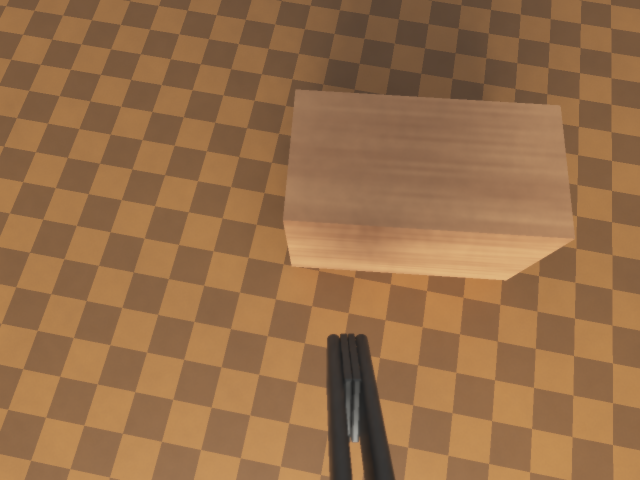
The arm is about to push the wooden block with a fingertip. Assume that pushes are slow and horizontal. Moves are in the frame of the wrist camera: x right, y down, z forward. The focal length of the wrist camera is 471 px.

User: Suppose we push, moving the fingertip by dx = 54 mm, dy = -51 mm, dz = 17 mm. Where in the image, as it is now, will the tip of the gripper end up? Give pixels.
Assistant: (490, 209)

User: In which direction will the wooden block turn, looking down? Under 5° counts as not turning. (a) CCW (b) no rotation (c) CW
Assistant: a
